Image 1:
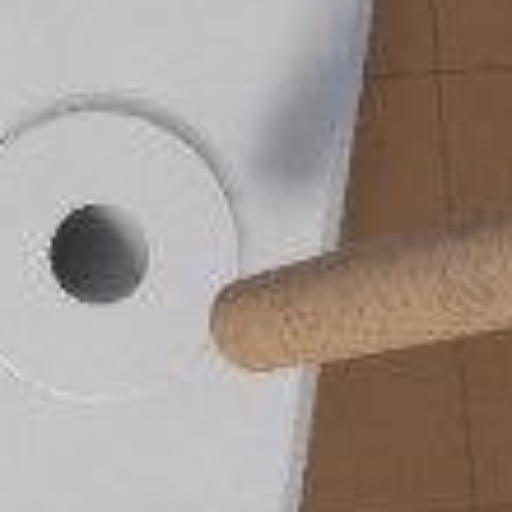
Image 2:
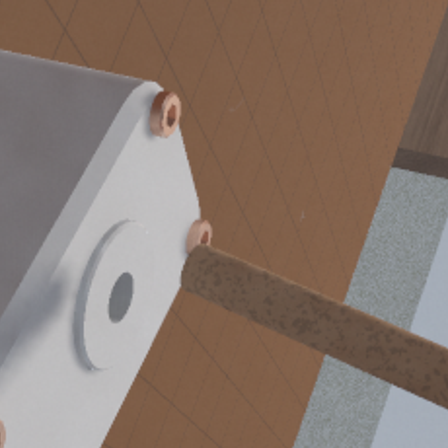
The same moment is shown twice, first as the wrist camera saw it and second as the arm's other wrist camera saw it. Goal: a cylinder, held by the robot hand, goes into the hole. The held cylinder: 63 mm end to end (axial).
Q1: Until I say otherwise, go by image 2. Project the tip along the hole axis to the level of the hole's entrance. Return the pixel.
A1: (116, 246)
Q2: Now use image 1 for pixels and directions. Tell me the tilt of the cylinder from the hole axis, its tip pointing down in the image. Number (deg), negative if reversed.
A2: 10
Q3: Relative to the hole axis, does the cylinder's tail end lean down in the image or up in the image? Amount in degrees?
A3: Up, 10°
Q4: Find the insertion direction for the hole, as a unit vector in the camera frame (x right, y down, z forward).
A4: [-0.11, 0.03, 0.99]
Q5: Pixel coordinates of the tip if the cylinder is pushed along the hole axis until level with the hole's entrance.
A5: (203, 311)
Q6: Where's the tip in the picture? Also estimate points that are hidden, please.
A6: (255, 324)
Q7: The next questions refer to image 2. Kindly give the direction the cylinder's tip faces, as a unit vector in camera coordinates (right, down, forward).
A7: [-0.83, -0.41, 0.37]
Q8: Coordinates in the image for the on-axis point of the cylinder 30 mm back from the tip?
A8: (415, 364)
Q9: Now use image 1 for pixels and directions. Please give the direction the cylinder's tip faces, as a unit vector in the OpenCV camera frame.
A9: [-0.14, 0.19, 0.97]
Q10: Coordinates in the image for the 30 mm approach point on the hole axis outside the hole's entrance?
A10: (237, 281)
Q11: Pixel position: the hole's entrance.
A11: (99, 254)
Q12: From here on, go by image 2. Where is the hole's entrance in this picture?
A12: (121, 297)
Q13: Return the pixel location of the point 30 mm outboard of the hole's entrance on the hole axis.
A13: (336, 359)
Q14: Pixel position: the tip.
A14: (194, 267)
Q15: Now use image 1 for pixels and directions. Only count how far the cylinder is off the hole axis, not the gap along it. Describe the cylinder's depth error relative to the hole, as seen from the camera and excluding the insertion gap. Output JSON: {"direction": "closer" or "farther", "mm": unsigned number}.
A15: {"direction": "farther", "mm": 8.0}
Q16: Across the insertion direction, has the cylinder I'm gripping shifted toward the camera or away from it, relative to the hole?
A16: It has shifted away from the camera.
